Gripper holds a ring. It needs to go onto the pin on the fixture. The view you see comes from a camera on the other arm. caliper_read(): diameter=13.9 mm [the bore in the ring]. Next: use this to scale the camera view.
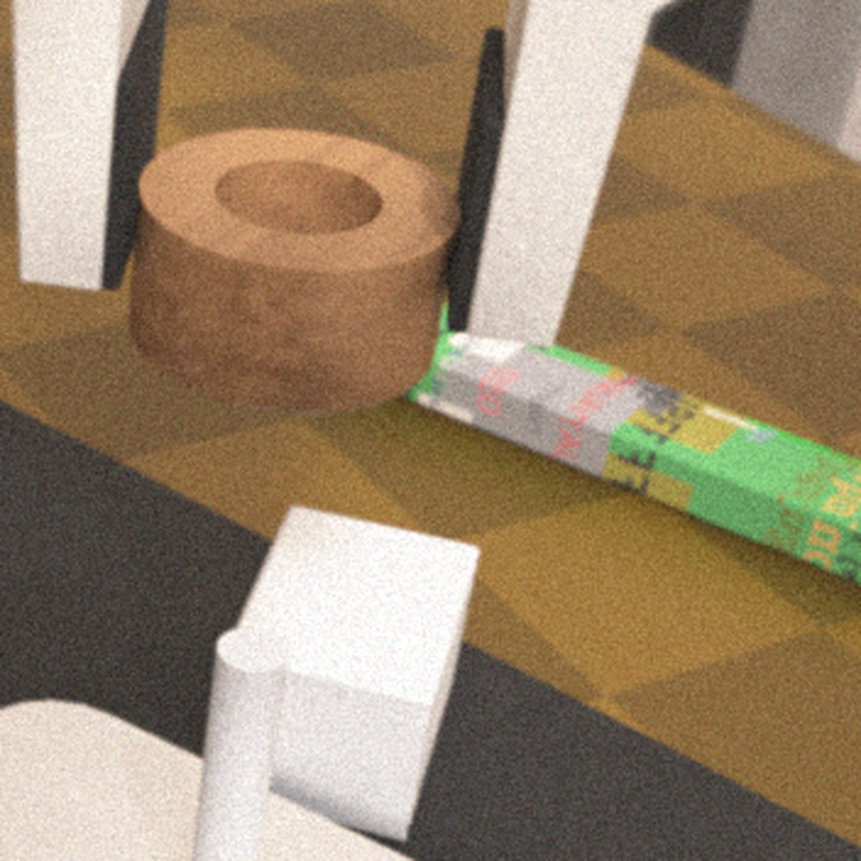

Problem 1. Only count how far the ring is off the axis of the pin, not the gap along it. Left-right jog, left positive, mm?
-1 mm
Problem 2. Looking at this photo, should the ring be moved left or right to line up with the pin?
It should be moved right.
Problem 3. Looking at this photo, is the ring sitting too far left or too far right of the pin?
It's sitting too far left.
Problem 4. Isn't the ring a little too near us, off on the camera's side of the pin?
No
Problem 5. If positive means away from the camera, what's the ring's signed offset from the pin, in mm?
+1 mm
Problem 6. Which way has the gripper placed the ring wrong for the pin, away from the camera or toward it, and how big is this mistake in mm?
Away from the camera, 1 mm.
